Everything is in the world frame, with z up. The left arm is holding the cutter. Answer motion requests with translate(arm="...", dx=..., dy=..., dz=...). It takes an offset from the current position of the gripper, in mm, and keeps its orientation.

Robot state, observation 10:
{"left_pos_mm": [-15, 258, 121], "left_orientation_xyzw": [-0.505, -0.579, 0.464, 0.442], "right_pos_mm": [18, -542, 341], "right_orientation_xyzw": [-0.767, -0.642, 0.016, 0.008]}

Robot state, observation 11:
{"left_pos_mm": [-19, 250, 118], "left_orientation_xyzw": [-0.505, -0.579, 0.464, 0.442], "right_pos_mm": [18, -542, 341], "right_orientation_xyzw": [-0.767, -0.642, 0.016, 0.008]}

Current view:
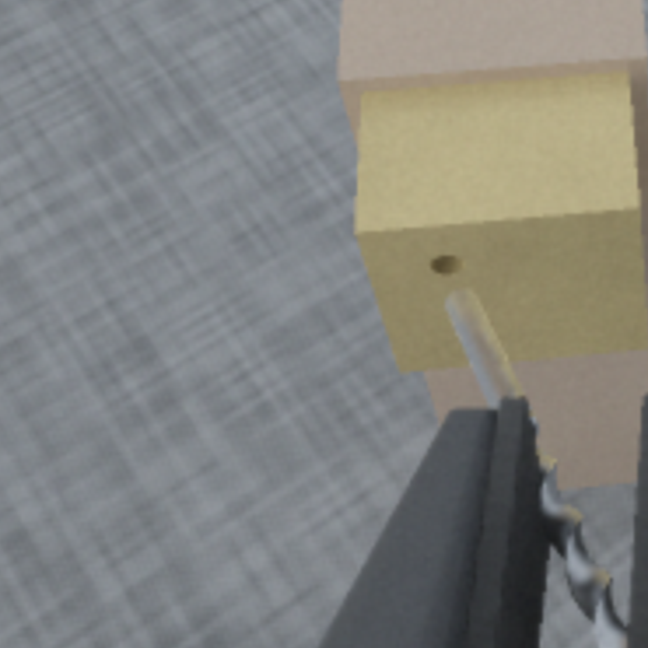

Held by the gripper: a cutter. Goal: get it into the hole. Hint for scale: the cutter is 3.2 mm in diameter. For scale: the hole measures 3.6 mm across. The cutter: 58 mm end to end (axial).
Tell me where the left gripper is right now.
[-19, 250, 118]
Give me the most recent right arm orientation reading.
[-0.767, -0.642, 0.016, 0.008]
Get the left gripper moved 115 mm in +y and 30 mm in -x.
translate(arm="left", dx=-30, dy=115, dz=0)
